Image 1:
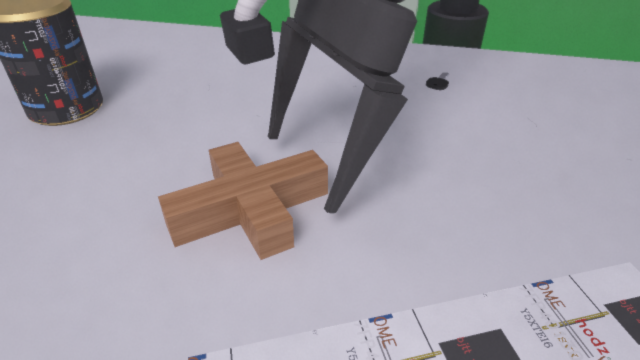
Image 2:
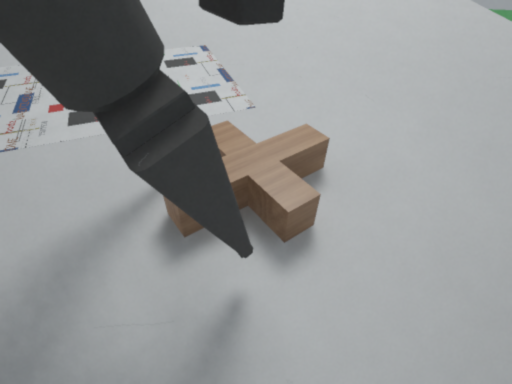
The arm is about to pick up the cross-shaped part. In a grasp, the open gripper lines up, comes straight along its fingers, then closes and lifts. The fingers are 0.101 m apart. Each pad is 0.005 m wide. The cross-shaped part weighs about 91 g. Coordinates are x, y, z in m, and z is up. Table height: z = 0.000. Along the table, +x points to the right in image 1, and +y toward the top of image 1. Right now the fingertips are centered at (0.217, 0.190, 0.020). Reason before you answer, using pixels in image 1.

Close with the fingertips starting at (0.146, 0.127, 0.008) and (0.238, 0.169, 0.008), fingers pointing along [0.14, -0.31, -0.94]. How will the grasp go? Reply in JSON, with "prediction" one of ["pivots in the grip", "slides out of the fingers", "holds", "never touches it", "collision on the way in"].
Open fingertips: (194, 239) and (324, 200)
Their height above the table: 0.008 m
Way in: a finger hits the cross-shaped part at (178, 209).
Answer: {"prediction": "collision on the way in"}
